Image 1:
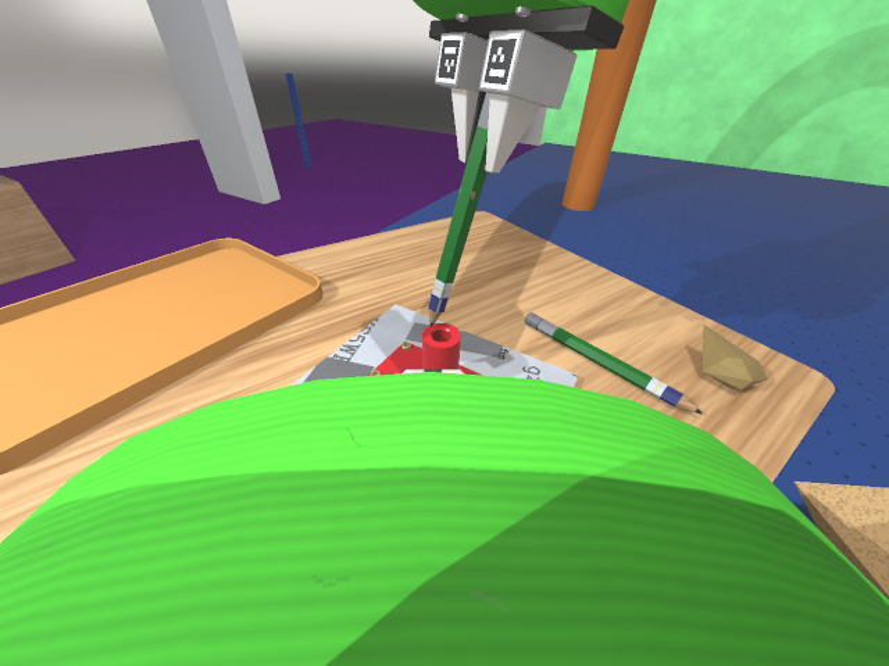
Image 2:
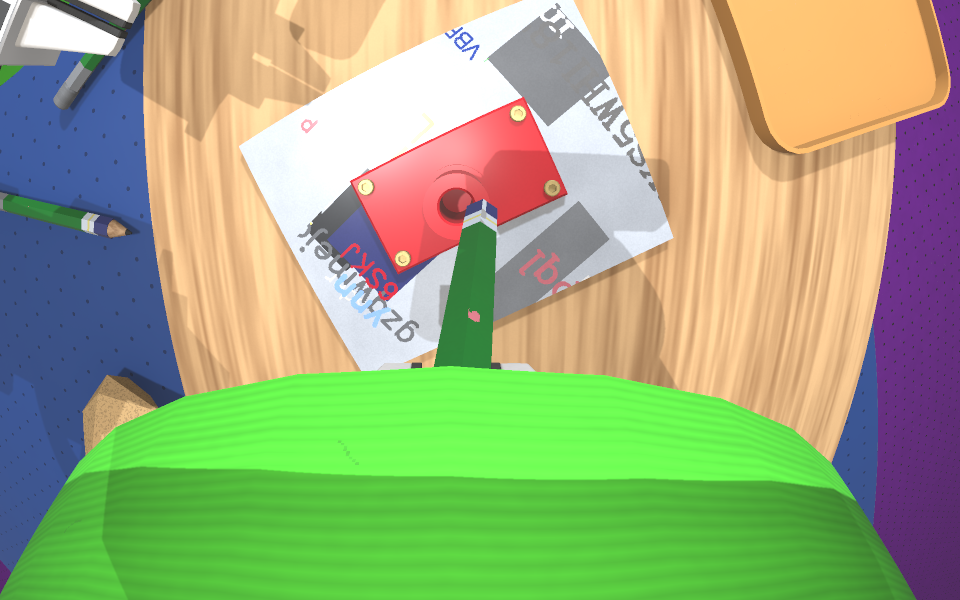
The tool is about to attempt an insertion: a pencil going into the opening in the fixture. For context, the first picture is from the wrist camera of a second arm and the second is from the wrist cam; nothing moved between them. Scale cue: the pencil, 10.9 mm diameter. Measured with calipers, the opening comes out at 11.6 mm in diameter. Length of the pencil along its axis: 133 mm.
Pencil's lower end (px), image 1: [430, 326]
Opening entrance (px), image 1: [441, 334]
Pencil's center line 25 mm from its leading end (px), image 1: [441, 290]
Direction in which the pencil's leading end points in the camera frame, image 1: [-0.26, 0.79, 0.56]
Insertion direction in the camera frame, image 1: [-0.03, 0.78, 0.62]
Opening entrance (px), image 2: [456, 206]
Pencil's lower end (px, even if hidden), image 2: [483, 201]
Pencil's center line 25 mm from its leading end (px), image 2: [479, 229]
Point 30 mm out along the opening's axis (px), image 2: [455, 219]
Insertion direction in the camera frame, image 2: [-0.04, -0.30, 0.95]
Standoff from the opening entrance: 1 mm
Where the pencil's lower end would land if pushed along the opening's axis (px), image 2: [483, 201]
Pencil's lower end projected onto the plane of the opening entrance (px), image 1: [430, 327]
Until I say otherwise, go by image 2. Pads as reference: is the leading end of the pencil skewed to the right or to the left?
Right
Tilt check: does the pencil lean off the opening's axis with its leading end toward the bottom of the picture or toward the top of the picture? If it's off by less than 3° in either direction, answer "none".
Up
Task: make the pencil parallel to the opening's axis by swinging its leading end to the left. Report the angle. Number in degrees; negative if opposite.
4.9
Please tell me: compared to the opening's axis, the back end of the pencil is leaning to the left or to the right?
Left
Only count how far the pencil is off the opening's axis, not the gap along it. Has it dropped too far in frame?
No
